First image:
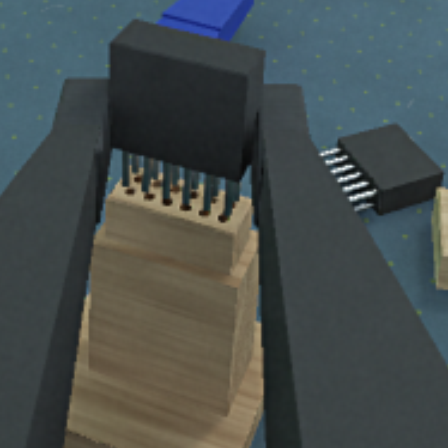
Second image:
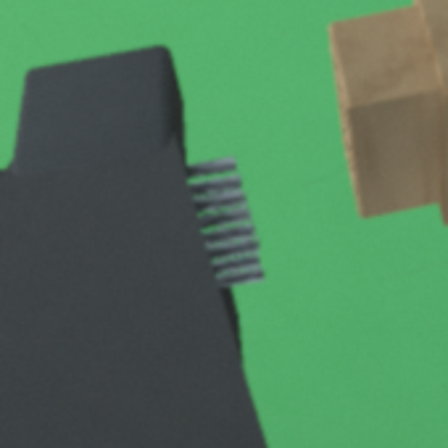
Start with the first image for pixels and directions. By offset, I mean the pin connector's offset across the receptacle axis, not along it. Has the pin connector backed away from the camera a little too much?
No
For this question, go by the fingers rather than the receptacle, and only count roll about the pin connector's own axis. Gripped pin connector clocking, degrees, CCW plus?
-21.3°
